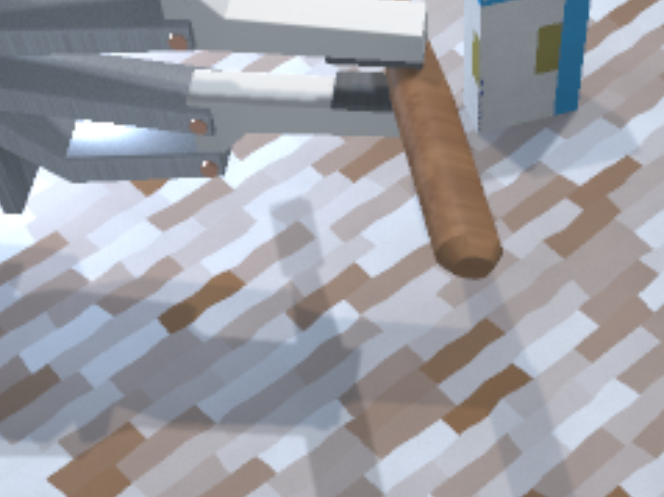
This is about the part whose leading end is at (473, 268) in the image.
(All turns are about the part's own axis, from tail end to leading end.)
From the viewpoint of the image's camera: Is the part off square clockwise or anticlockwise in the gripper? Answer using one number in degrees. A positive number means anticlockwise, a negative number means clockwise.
-30

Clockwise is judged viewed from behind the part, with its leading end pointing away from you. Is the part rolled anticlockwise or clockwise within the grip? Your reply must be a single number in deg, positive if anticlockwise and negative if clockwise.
30

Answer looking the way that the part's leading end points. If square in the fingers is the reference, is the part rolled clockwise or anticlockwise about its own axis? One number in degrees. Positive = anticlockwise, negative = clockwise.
30
